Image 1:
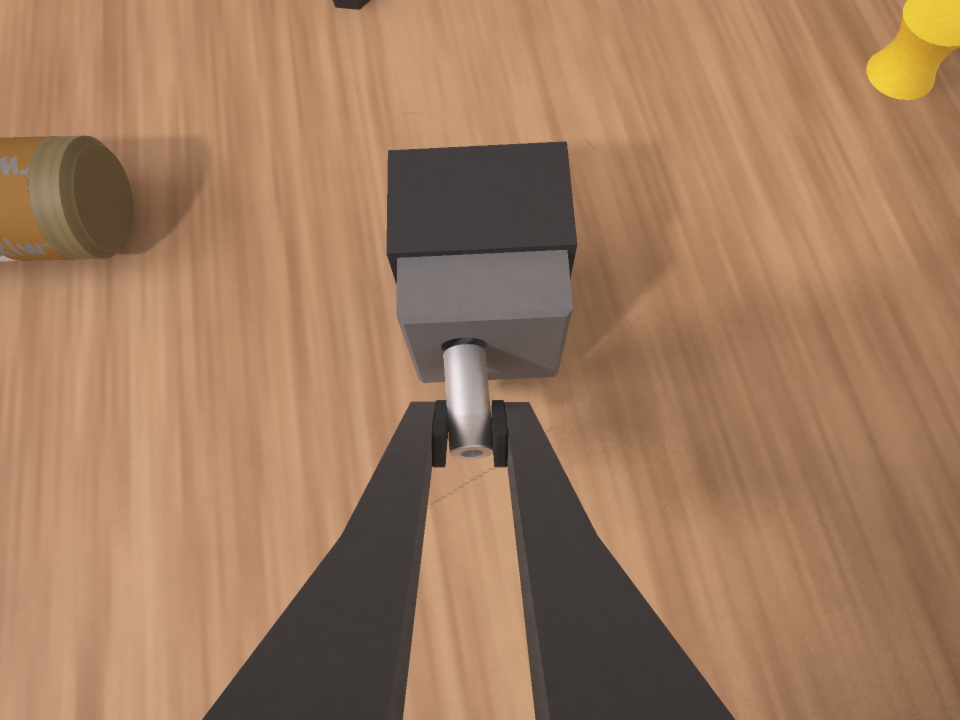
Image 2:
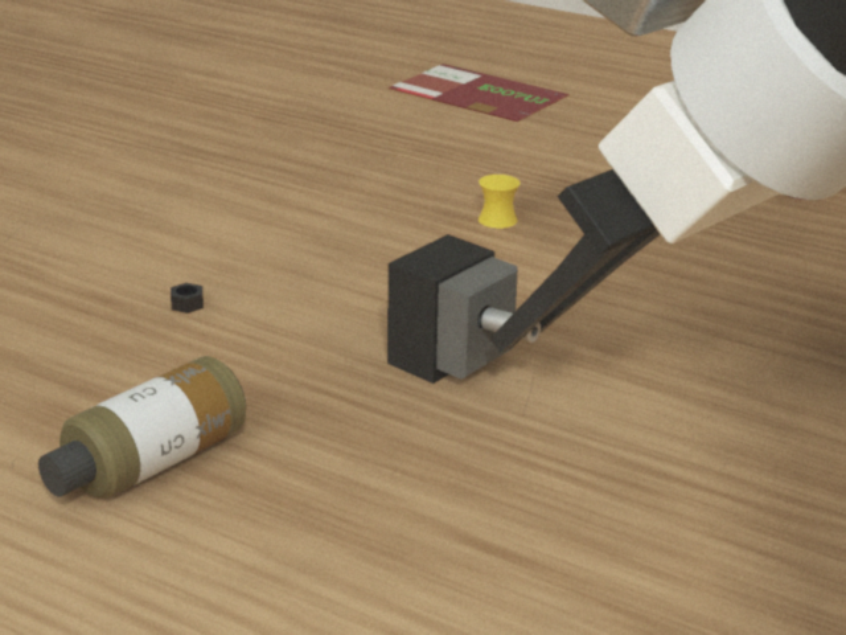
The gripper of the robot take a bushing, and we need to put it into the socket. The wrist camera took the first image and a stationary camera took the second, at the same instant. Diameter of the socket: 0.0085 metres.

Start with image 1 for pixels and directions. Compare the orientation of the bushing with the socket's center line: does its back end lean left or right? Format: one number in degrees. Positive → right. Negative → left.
2.3
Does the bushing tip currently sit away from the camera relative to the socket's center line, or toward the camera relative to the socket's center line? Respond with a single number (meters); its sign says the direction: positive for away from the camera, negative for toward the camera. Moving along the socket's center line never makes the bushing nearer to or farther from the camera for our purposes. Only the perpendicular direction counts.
0.0000
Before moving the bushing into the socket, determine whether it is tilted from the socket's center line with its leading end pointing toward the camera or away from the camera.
Away
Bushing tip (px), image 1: (464, 353)
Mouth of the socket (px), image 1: (464, 346)
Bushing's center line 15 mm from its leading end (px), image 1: (470, 427)
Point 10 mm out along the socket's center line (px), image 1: (466, 396)
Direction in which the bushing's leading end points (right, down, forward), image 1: [-0.08, -0.90, 0.43]
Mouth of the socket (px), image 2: (485, 317)
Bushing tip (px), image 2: (488, 318)
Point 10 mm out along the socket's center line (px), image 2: (507, 325)
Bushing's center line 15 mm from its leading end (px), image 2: (522, 328)
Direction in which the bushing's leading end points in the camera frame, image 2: [-0.79, -0.22, 0.57]
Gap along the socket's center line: 0.0014 m
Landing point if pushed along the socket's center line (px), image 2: (485, 317)
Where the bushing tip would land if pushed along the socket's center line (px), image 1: (464, 346)
